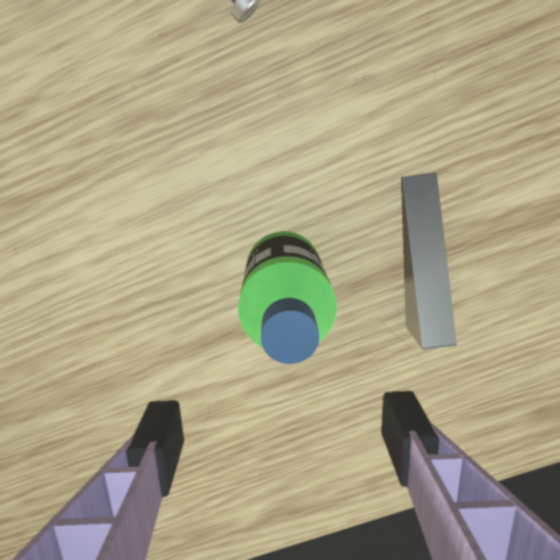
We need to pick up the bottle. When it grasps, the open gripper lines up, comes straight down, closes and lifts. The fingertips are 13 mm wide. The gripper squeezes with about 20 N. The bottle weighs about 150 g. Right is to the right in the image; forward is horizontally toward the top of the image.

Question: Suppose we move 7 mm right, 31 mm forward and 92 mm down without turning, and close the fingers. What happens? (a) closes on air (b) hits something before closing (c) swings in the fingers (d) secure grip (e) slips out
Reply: a

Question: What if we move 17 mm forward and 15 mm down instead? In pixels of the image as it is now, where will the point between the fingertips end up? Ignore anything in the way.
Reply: (281, 345)

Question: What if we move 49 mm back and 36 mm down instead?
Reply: (279, 460)

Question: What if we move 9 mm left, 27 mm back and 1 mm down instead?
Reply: (255, 483)

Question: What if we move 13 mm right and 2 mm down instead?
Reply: (322, 412)
